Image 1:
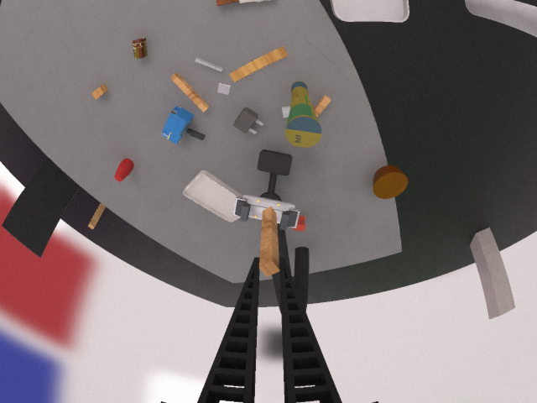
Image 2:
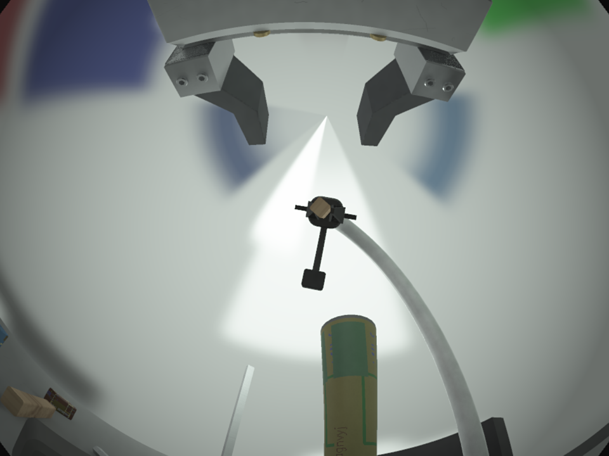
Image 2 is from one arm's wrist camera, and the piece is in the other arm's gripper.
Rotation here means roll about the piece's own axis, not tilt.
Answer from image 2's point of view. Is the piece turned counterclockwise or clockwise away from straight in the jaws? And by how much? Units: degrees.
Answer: 32° clockwise
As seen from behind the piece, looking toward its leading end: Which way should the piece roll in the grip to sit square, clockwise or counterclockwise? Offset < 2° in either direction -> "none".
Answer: clockwise
